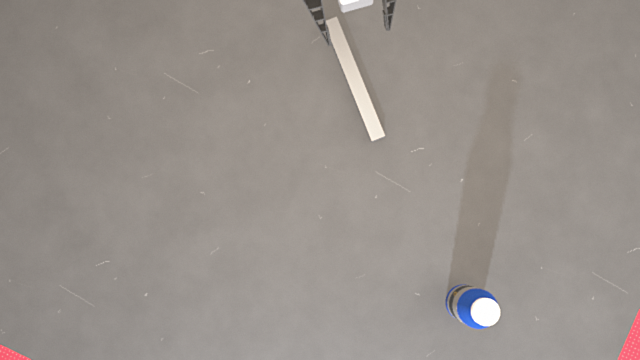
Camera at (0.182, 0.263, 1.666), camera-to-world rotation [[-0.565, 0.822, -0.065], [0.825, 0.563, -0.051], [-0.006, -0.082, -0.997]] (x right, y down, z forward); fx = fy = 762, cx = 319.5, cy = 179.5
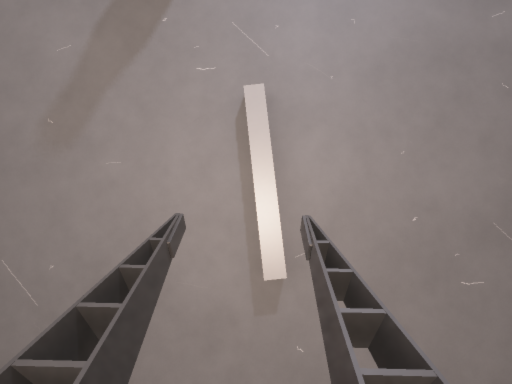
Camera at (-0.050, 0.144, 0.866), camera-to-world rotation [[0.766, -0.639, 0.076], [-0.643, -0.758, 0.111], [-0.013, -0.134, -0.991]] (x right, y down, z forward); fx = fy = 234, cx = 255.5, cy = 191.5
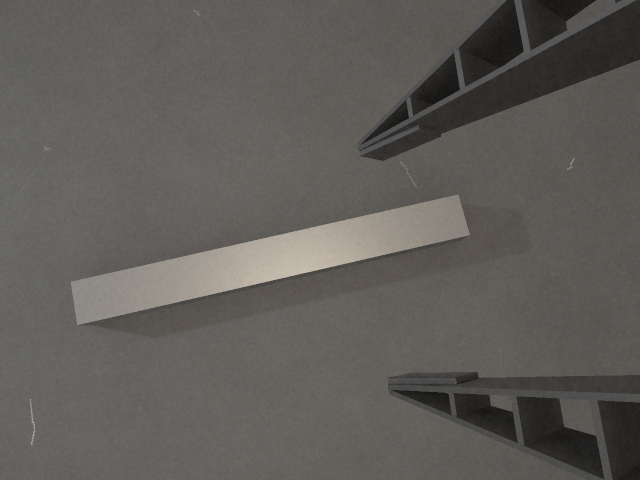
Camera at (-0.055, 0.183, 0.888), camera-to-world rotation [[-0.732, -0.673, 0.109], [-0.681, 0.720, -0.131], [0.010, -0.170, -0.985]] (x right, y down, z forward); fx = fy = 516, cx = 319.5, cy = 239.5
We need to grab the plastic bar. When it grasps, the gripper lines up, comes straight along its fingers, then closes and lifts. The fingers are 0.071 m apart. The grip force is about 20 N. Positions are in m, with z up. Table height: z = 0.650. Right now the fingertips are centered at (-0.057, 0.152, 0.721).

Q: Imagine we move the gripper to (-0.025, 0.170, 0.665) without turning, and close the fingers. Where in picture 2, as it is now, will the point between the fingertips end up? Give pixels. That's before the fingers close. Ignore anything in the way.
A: (262, 180)

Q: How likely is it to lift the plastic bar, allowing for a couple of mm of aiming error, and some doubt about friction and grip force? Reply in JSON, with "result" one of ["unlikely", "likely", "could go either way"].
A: {"result": "likely"}

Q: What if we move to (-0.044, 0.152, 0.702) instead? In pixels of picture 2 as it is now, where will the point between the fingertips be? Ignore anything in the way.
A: (259, 209)

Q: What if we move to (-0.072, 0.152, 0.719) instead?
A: (224, 236)

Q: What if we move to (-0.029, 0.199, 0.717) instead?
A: (230, 138)

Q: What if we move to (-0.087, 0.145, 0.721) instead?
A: (211, 261)

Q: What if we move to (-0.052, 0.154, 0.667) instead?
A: (250, 216)

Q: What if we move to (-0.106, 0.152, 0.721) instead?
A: (180, 274)

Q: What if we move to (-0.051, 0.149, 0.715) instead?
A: (254, 218)

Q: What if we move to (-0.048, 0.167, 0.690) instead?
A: (241, 198)
